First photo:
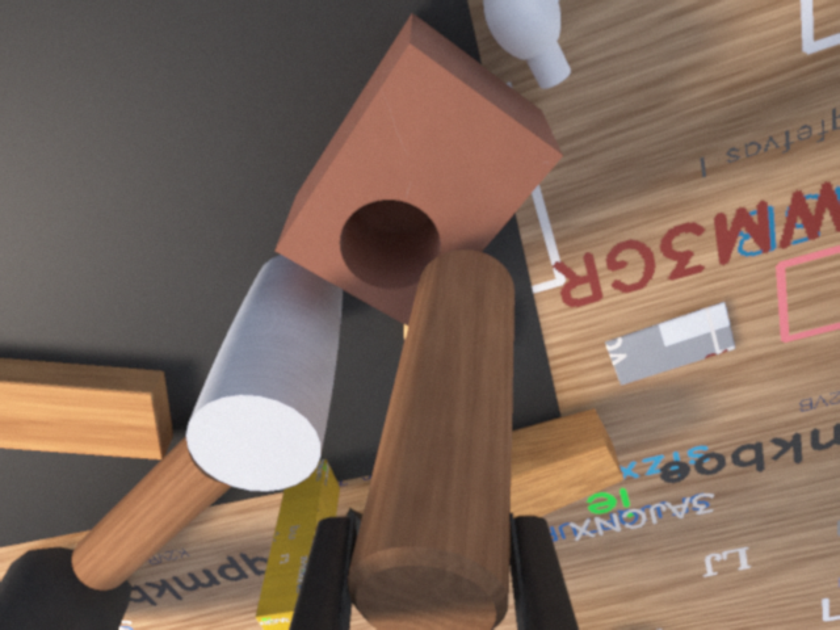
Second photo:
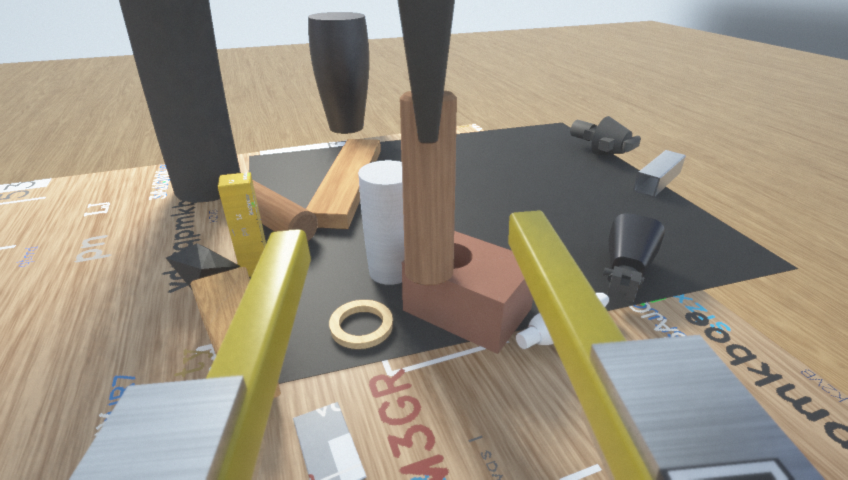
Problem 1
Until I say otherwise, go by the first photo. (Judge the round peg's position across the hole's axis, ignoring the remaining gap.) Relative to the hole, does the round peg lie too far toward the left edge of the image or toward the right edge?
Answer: It lies too far toward the right edge.
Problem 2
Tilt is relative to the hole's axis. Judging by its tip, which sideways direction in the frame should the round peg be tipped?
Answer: Left
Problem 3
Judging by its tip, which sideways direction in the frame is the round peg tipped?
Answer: Right
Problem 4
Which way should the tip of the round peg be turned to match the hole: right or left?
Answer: Left
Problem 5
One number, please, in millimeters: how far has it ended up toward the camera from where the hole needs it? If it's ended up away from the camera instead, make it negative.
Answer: -13.0 mm
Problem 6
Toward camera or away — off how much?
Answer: 13.0 mm away from the camera.
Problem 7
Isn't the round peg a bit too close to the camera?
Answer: No
